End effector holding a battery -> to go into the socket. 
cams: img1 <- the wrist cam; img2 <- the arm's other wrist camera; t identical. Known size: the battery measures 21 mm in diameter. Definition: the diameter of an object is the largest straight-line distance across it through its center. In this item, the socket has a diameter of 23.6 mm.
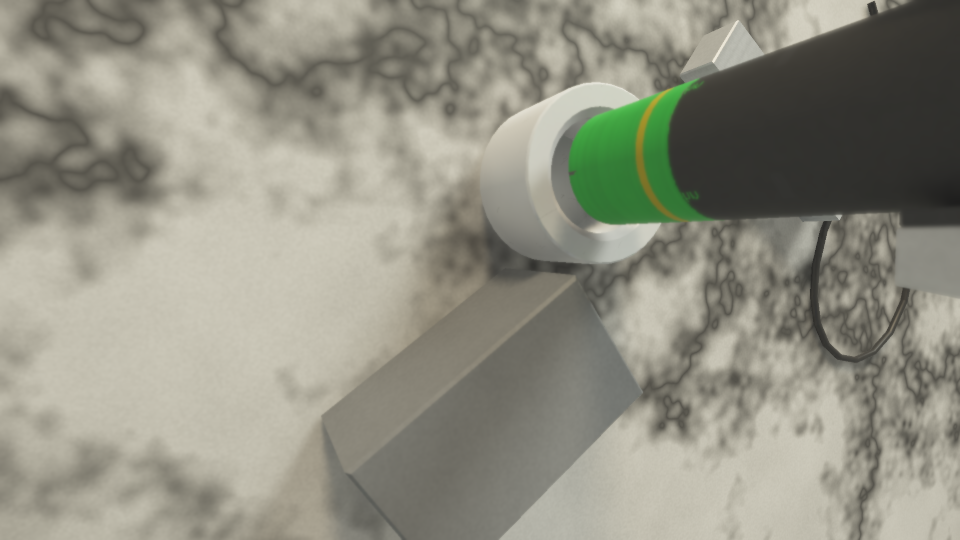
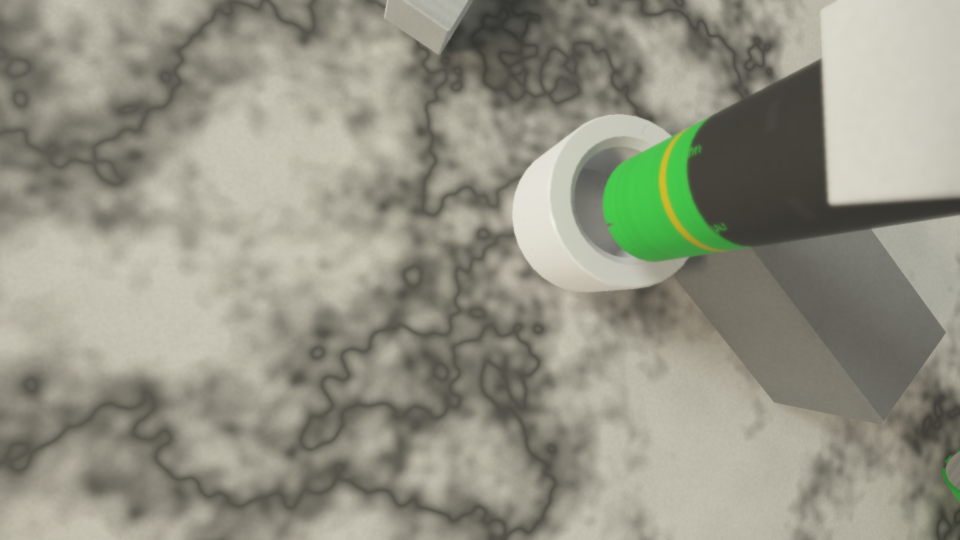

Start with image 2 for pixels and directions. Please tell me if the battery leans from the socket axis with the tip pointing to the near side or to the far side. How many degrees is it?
0 deg

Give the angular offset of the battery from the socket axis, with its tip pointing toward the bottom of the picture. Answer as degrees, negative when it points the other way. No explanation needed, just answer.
0

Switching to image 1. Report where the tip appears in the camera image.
(613, 169)

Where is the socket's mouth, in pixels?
(605, 174)

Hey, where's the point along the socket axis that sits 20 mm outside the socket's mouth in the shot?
(681, 159)

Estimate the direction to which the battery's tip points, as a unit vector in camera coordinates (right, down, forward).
[-0.41, -0.05, 0.91]

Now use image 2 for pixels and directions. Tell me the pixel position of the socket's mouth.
(630, 200)

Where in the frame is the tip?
(650, 208)

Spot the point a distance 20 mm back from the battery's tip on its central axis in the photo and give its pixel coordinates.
(725, 183)

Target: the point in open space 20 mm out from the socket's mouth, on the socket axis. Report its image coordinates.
(695, 175)

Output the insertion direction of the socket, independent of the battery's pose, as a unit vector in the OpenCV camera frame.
[-0.27, 0.08, 0.96]

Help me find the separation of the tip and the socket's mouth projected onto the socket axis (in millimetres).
6.4

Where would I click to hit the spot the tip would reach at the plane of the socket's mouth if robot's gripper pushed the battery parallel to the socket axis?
(632, 214)

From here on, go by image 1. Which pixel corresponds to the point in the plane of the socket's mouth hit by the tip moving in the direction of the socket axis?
(592, 173)

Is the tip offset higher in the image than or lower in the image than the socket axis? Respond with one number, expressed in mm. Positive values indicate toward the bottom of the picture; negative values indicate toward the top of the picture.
-0.6

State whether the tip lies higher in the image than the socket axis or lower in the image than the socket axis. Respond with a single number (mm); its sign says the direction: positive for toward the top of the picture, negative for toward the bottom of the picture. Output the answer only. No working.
0.6
